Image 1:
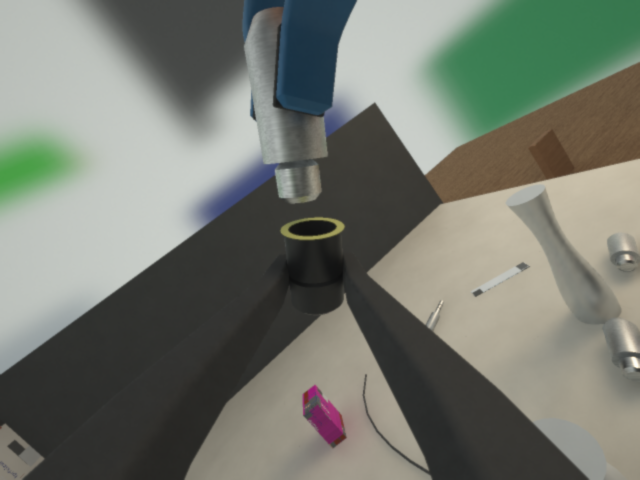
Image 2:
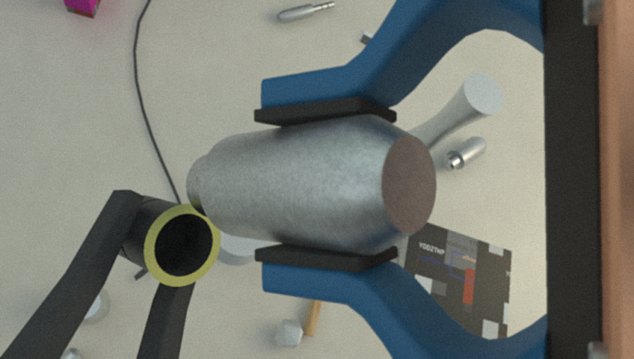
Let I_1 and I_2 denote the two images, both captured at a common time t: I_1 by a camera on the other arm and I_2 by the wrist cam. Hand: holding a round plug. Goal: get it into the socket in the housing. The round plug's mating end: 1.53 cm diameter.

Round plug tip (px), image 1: (301, 200)
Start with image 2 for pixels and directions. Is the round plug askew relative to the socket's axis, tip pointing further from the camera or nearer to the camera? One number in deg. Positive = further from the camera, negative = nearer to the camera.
+2
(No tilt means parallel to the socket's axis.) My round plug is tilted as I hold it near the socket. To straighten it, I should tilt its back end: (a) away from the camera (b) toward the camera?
a
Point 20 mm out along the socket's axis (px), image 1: (307, 163)
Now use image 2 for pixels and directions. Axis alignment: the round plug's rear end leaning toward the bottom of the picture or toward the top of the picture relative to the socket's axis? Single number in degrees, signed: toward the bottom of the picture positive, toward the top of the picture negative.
-5
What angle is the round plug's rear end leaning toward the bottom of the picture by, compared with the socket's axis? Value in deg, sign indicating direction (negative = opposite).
-5
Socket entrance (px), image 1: (312, 227)
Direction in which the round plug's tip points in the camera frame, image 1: [0.11, 0.95, 0.29]
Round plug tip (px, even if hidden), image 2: (210, 185)
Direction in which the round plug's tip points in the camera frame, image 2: [-0.70, 0.01, 0.71]
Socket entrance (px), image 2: (184, 245)
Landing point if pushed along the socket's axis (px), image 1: (302, 214)
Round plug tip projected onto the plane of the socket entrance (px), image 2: (199, 183)
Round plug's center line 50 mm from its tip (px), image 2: (379, 184)
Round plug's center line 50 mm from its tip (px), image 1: (279, 40)
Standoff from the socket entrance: 5 mm
